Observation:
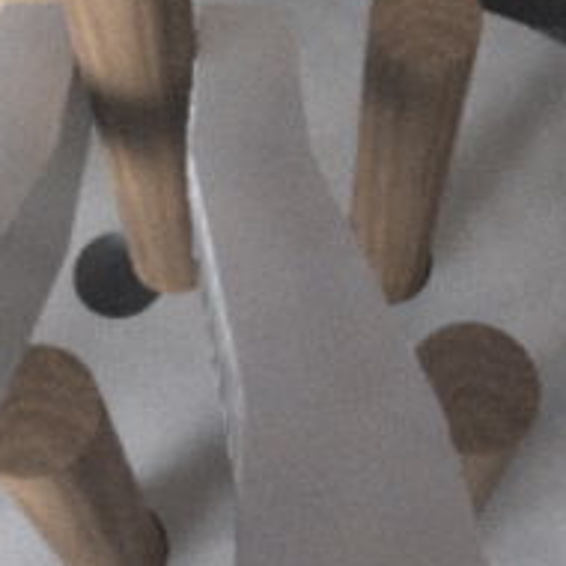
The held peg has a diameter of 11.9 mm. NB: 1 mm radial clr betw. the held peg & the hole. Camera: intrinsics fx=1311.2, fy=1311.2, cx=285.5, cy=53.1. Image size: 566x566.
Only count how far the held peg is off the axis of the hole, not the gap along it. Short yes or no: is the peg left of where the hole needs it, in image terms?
No
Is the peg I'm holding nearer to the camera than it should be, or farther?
It's nearer than it should be.
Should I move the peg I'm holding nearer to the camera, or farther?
I should move it farther.
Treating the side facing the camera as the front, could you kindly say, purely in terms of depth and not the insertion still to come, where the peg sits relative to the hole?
In front of it
